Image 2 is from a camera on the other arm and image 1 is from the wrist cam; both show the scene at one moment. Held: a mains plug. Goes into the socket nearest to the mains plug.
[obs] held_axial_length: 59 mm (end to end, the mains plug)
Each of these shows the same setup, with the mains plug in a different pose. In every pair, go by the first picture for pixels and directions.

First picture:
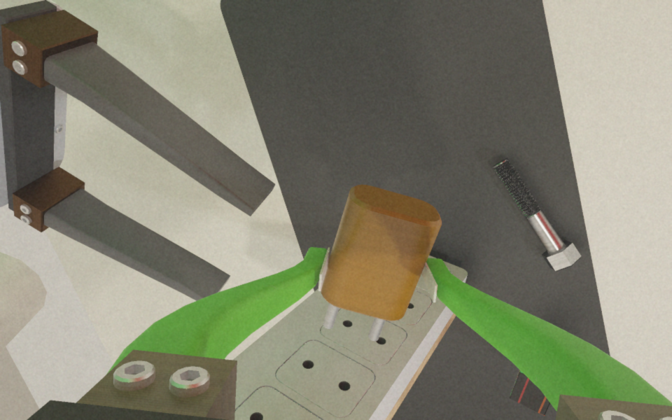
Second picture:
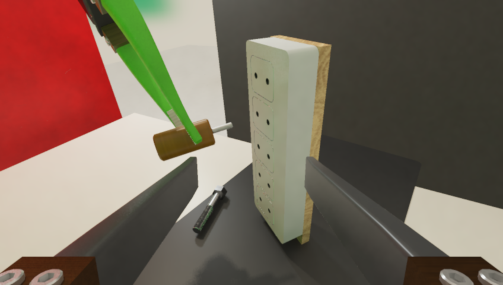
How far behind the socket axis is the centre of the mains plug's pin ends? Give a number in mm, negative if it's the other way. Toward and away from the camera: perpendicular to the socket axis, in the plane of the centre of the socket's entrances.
-0.6
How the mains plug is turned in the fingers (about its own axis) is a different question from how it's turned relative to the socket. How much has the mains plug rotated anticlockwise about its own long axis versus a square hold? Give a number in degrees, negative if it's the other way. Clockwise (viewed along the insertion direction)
0.5
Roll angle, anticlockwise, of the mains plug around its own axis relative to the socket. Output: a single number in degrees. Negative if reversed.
28.2
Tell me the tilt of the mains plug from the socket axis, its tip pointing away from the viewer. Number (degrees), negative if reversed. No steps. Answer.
-3.5
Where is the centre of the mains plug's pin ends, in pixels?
[350, 332]

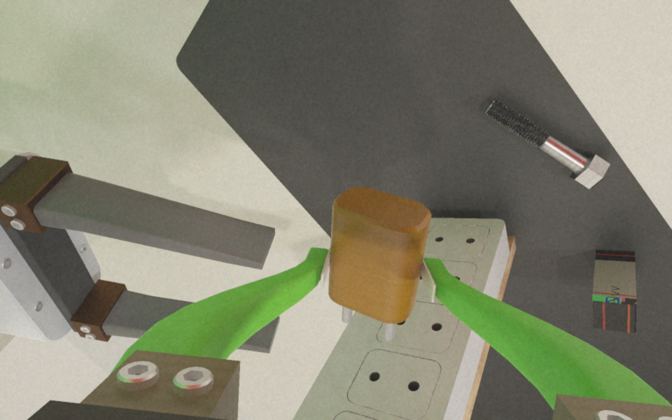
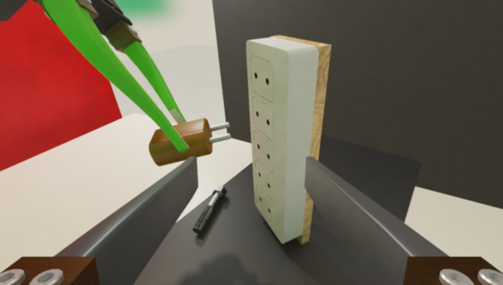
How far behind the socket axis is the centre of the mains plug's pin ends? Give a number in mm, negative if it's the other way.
3.5
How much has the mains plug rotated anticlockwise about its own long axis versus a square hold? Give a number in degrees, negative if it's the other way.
-22.4
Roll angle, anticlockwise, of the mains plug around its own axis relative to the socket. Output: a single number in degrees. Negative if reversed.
1.1
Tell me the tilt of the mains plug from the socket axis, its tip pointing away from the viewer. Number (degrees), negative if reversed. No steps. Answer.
5.4
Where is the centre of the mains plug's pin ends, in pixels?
[367, 328]
